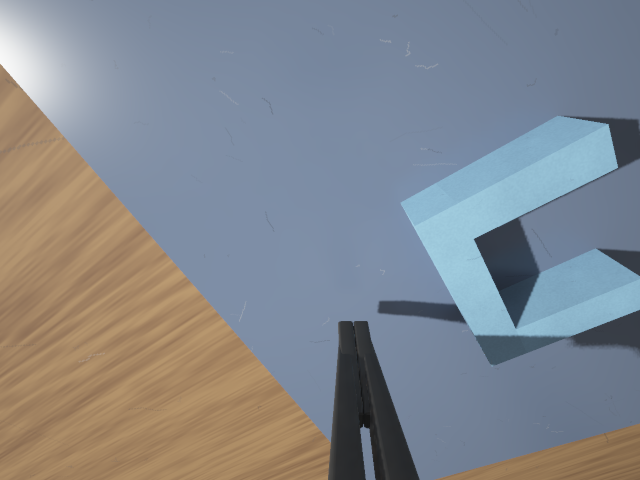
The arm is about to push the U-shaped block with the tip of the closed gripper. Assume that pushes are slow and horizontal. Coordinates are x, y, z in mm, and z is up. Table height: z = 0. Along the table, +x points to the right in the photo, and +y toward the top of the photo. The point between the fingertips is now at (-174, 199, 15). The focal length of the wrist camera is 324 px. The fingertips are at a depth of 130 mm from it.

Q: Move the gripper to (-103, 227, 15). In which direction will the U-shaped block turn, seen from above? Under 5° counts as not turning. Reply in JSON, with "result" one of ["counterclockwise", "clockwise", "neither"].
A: {"result": "counterclockwise"}

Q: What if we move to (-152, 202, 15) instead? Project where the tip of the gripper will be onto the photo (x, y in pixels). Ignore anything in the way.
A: (409, 322)

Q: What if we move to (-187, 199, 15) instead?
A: (322, 326)

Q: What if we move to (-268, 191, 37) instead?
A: (91, 387)

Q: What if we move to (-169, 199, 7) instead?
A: (363, 314)

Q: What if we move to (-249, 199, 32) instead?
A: (148, 358)
